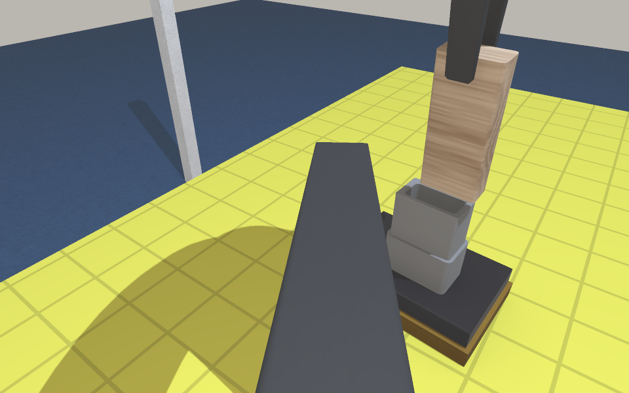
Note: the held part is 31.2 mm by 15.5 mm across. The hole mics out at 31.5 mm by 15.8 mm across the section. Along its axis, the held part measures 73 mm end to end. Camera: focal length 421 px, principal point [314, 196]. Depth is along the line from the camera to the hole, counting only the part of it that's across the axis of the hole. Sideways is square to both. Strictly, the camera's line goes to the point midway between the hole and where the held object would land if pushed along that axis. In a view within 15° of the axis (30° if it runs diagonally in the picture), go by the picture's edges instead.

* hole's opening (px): [435, 196]
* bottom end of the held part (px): [451, 185]
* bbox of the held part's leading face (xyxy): [418, 169, 486, 204]
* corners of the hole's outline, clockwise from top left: [403, 192], [417, 181], [467, 200], [455, 213]
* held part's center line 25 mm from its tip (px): [459, 146]
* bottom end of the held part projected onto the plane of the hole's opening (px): [447, 204]

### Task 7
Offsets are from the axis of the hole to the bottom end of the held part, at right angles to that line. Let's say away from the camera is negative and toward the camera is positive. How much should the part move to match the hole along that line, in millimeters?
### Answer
-5.9 mm

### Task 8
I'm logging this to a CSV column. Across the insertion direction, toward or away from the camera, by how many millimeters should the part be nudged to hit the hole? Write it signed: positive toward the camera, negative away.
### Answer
-5.9

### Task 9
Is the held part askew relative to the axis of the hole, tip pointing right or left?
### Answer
right

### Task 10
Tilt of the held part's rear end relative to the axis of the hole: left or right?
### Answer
left

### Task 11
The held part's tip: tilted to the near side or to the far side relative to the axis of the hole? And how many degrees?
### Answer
6 degrees to the far side

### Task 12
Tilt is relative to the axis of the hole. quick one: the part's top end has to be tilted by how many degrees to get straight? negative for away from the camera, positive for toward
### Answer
-6°
